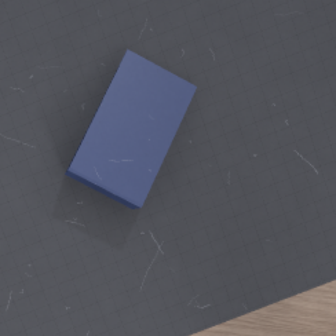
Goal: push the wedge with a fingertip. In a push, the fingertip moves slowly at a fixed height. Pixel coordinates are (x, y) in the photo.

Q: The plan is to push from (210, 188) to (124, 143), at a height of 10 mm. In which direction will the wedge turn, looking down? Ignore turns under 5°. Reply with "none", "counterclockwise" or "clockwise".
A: none
